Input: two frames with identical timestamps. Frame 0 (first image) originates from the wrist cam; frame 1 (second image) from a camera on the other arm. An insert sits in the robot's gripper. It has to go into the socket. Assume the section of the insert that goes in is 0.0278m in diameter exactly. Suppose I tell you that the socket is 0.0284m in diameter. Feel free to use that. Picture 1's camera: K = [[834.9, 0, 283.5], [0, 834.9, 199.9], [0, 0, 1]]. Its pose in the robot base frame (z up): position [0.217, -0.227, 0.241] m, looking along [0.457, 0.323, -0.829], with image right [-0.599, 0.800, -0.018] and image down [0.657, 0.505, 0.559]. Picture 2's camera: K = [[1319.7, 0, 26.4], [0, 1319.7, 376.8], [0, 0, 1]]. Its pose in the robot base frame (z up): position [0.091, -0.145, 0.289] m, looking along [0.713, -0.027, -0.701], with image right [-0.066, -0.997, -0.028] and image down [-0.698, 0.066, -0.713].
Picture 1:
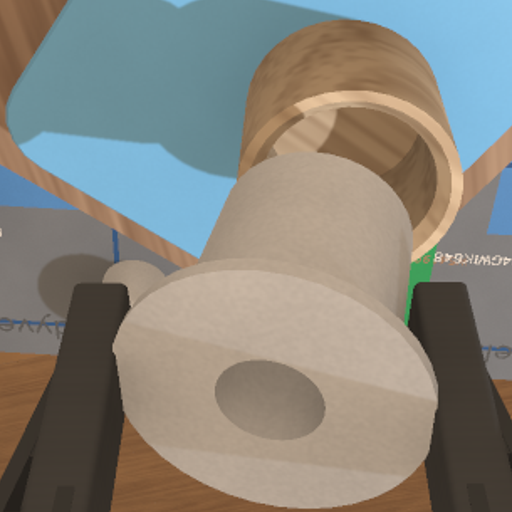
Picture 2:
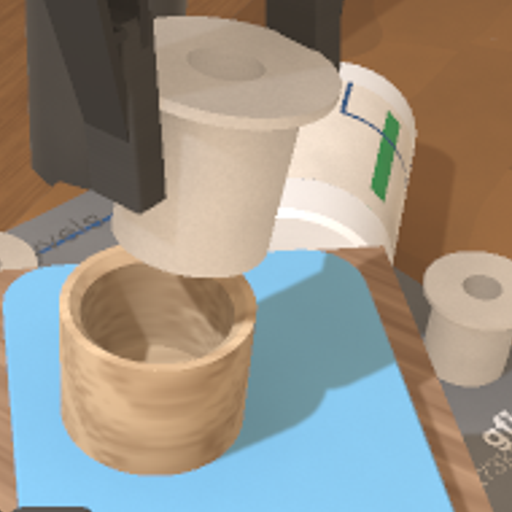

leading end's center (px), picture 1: [315, 235]
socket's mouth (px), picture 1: [349, 192]
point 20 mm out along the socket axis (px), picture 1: [356, 271]
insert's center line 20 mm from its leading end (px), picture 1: [289, 328]
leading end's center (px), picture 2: [189, 233]
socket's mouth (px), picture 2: [157, 302]
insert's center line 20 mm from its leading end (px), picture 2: [211, 131]
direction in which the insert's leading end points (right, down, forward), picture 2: [-0.11, 0.78, 0.61]
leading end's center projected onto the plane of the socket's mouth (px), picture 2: [185, 293]
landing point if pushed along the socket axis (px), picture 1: [314, 183]
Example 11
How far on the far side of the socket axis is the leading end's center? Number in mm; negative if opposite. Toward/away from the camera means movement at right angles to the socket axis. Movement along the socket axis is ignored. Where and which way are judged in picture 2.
3.0
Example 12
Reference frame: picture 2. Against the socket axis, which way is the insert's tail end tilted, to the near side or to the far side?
far side
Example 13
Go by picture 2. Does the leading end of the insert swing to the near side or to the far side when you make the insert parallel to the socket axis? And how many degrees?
7.5° to the far side
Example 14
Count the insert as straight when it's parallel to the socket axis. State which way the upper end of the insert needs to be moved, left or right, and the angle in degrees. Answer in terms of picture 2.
Left, 6.9 degrees
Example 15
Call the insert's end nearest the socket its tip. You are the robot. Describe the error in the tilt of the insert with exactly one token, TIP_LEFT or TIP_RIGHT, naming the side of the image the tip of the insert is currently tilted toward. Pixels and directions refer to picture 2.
TIP_LEFT
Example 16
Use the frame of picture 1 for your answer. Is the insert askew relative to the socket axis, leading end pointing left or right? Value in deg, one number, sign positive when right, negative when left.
10.1
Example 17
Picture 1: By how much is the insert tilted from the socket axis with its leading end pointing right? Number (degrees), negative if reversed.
10.1
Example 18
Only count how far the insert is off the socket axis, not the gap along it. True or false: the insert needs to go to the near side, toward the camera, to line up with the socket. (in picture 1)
False
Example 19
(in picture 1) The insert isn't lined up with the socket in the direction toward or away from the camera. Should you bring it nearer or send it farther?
Farther
